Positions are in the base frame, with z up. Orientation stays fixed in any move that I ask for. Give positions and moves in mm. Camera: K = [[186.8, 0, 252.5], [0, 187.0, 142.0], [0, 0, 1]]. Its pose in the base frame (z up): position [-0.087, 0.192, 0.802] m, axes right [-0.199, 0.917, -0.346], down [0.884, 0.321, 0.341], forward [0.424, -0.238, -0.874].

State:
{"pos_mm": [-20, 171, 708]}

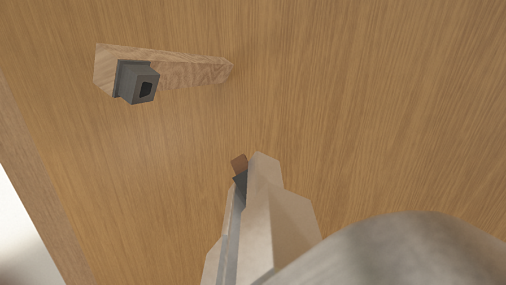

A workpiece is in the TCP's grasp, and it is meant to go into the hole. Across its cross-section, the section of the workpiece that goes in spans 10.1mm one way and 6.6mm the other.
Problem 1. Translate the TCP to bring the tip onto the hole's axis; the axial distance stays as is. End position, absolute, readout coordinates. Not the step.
[-22, 172, 712]
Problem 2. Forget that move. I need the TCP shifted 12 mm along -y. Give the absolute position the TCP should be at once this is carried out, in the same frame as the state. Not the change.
[-20, 159, 708]
